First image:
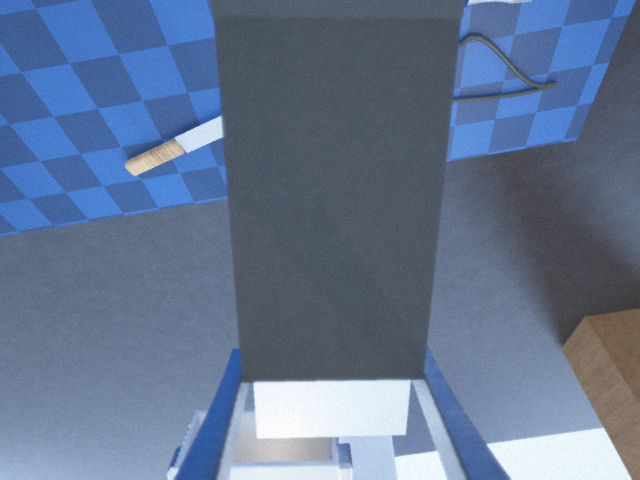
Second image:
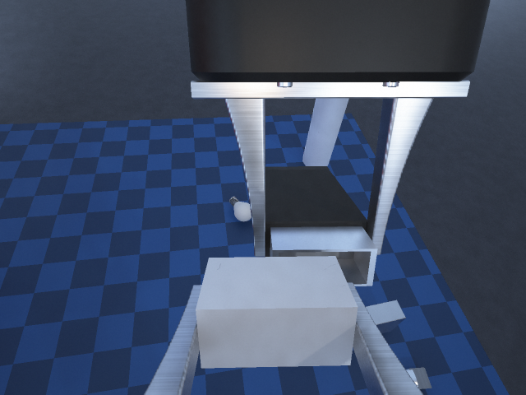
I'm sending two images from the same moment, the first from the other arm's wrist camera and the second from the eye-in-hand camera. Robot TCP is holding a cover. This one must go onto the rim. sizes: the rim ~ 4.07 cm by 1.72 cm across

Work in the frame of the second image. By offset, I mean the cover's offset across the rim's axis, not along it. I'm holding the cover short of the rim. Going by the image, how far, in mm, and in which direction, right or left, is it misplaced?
20 mm, left
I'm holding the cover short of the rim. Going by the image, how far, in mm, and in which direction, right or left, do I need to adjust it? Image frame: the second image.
20 mm, right
